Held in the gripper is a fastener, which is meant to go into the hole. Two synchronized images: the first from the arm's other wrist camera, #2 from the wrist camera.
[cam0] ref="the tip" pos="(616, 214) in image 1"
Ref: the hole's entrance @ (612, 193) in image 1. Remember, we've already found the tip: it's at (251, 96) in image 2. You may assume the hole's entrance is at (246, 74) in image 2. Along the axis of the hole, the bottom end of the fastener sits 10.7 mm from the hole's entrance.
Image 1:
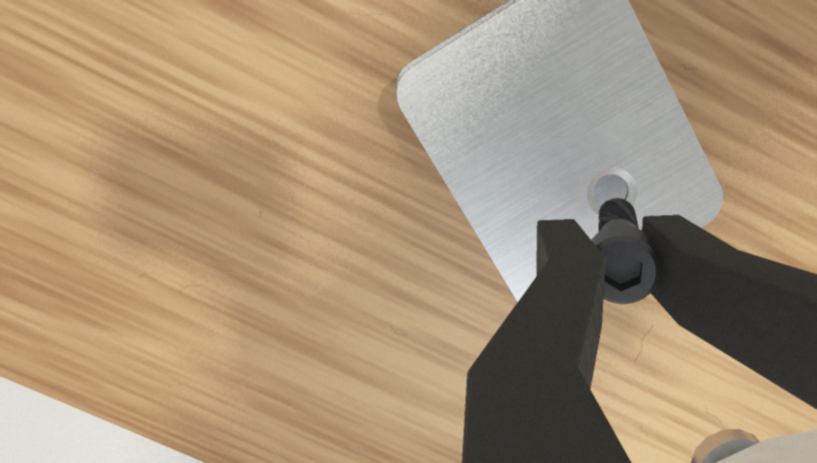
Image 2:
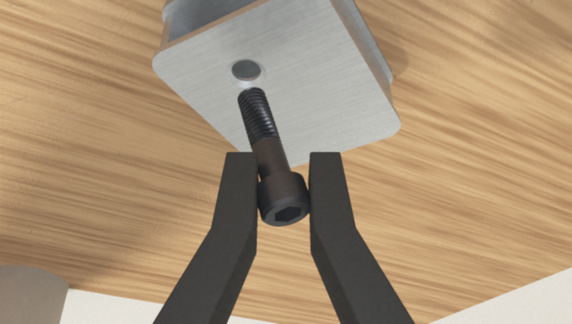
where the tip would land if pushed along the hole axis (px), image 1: (603, 203)
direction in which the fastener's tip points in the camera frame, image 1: [0.23, -0.28, 0.93]
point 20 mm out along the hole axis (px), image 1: (640, 215)

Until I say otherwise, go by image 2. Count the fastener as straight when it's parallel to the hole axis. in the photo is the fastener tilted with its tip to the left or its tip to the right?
left

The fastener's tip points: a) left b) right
a
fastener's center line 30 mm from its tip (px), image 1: (621, 258)
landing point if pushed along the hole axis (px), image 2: (252, 68)
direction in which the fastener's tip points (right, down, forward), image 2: [-0.27, -0.79, 0.55]
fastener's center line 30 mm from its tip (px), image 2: (279, 187)

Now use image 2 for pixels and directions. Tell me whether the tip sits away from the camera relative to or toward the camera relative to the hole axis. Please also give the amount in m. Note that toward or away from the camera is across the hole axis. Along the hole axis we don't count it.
toward, 0.0024 m

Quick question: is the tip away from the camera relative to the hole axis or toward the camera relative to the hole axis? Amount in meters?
toward, 0.0024 m
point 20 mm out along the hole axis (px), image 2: (243, 129)

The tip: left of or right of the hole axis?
right

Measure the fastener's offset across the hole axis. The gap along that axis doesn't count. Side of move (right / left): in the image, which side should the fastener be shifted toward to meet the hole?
Left

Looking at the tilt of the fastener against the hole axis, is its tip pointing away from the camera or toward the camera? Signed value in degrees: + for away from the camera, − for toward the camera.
2

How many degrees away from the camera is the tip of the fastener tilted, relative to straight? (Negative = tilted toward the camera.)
2°

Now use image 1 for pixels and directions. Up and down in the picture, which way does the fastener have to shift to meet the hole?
Up

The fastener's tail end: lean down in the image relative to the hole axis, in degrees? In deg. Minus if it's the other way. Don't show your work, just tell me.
1
